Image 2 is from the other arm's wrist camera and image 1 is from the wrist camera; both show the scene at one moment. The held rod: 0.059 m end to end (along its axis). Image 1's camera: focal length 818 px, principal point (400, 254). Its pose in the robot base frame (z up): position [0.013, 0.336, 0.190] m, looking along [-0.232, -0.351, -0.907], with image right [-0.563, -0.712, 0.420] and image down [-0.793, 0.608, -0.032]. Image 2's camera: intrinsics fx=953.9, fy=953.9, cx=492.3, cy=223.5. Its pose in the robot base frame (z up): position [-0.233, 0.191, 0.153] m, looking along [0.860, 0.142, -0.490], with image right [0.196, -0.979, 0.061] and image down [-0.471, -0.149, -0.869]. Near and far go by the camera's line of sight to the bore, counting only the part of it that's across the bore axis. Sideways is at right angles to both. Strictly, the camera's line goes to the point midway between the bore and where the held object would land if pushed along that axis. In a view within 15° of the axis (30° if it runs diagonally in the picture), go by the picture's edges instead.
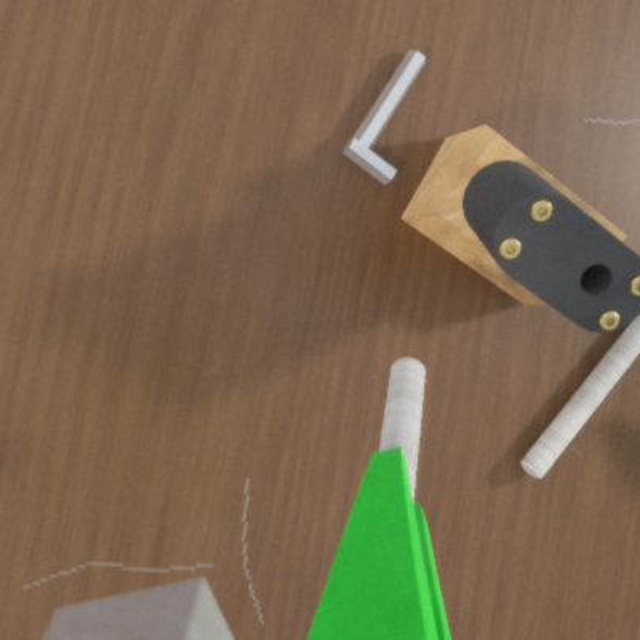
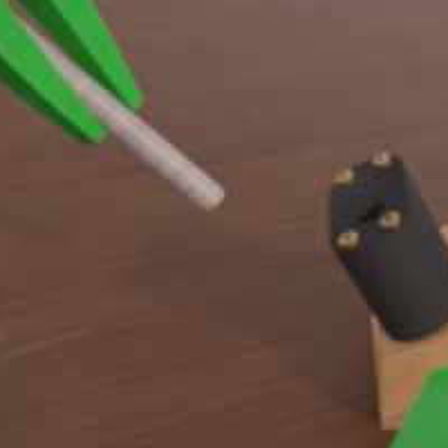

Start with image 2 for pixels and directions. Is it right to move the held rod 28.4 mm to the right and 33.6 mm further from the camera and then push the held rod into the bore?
Not yet. That move goes the wrong way. Swing the held rod's tail end 16° to the right and 9° nearer to the camera, pivoting on its tip. Move the held rod 28.4 mm to the right and 33.6 mm nearer to the camera. Then guide it straight in.
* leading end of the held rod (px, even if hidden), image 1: (408, 369)
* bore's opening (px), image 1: (596, 279)
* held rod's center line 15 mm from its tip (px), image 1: (402, 421)
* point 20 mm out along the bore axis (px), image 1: (636, 320)
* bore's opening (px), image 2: (370, 212)
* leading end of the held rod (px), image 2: (215, 202)
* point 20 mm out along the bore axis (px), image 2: (326, 139)
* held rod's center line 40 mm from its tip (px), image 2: (79, 88)
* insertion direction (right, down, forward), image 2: [0.39, 0.76, 0.51]
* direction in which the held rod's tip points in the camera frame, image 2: [0.66, 0.64, 0.40]
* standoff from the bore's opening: 7.6 mm
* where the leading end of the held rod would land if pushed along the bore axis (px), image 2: (232, 226)
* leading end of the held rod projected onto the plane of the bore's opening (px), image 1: (402, 352)
